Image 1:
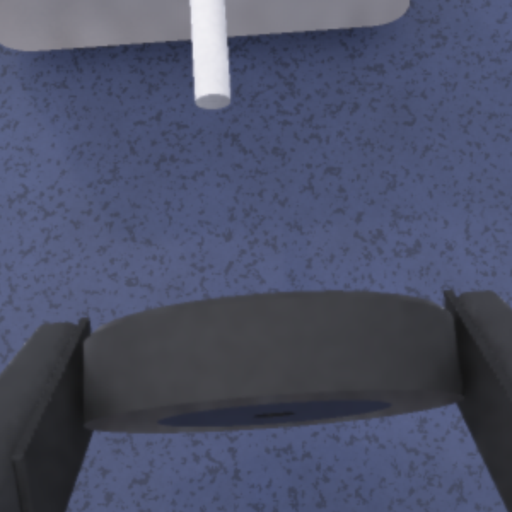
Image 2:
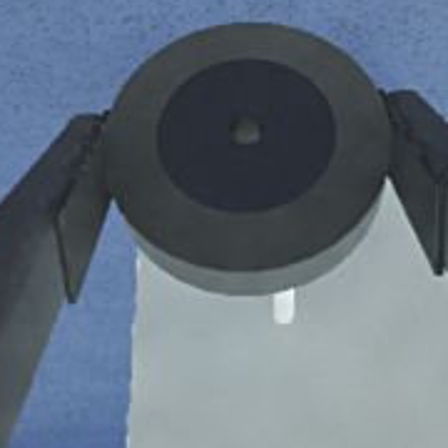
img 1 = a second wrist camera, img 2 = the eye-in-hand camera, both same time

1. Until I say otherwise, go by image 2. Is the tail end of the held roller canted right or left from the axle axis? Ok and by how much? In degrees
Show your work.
Leading end at x=248, y=161
10 mm back along its center line: x=245, y=125
If it were straight, that would be at x=245, y=125
The difference has a component of 0.0 px left
At about 7.06 px/mm, that's 0.0 / 7.06 = 0.0 mm
Its tail end leans asin(0.0 / 10) = 0° that way
Final answer: 0°
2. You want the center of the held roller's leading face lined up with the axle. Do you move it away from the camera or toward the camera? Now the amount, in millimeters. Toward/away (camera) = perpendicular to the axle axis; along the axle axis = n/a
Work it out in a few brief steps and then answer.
Image 2: leading end at x=248, y=161, axle at x=282, y=248
Image 1: leading end at x=268, y=331, axle at x=213, y=101
Let g be the gap along the axis, d the offset away from image 2's camera, and s the offset to the right in image 2
s ≈ -4.8 mm
In image 2 it looks 12.5 mm out along the axis: 0.38 g + 0.92 d + 0.05 s = 12.5
In image 1 it looks 26.0 mm out along the axis: 0.9 g + 0.43 d + 0.02 s = 26.0
Solving: g = 27.9 mm, d = 2.3 mm
Final answer: 2.3 mm toward
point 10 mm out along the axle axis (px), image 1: x=217, y=179
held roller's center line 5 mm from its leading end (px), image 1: x=271, y=375
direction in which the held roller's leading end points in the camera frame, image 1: [-0.07, -0.95, 0.32]
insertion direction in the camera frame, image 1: [-0.07, -0.95, 0.32]
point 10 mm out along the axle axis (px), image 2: x=282, y=224
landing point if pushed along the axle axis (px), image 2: x=255, y=237
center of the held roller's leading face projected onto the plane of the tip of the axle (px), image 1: x=252, y=107
